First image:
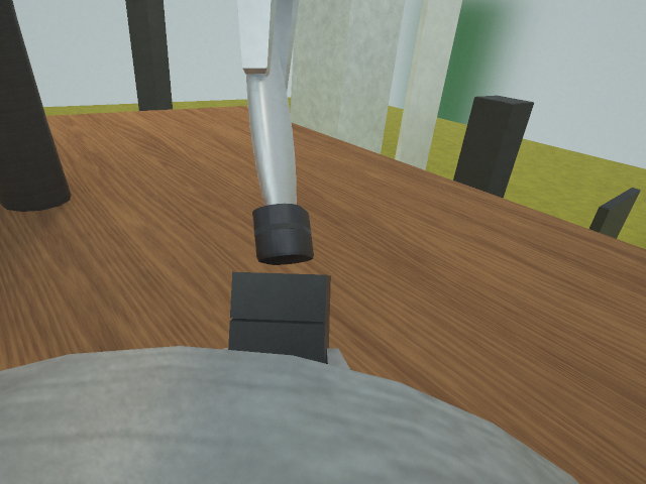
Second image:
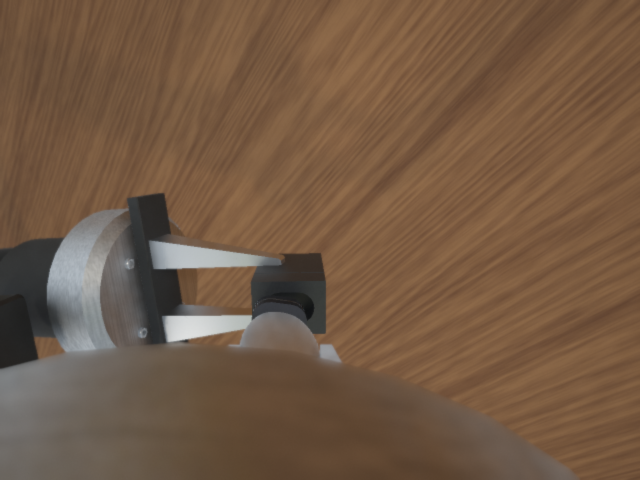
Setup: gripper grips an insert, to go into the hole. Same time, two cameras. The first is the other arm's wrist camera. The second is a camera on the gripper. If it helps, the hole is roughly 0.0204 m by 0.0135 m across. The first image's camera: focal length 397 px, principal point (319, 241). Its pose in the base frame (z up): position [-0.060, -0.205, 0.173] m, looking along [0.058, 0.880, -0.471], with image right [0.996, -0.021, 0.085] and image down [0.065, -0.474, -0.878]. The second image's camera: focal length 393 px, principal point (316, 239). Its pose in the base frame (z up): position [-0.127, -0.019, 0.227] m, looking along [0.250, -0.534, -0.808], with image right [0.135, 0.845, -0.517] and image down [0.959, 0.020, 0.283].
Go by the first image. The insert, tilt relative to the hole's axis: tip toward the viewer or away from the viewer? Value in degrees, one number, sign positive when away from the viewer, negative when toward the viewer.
-5
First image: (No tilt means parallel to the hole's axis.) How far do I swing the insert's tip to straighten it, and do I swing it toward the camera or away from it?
5°, away from the camera
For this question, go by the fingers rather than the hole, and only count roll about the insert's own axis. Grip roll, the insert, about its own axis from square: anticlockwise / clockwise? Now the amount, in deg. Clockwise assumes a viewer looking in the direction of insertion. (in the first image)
9 degrees clockwise
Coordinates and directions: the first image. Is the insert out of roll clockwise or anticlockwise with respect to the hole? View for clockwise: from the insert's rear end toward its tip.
Clockwise
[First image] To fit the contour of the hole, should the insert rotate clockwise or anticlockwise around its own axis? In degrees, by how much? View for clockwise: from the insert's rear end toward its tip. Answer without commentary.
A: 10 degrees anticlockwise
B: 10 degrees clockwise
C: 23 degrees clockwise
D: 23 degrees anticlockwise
A
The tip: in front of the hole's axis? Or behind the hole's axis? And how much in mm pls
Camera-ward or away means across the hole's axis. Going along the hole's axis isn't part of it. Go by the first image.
3.7 mm in front
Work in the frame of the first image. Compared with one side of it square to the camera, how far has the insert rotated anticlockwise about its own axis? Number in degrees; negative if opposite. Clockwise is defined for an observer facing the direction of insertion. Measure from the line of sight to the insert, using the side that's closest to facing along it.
-18
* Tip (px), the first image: (286, 260)
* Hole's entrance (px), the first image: (287, 274)
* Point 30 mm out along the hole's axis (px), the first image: (292, 168)
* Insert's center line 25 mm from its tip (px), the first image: (277, 172)
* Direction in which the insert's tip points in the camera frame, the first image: [0.12, 0.98, -0.17]
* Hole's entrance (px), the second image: (289, 308)
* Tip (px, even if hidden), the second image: (279, 312)
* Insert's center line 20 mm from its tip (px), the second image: (279, 326)
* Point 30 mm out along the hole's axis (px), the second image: (285, 344)
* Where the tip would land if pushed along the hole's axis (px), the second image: (279, 308)
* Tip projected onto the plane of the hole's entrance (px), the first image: (286, 273)
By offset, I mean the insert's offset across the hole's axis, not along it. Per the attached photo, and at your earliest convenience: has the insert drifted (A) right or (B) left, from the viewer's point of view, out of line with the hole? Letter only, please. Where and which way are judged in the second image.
B
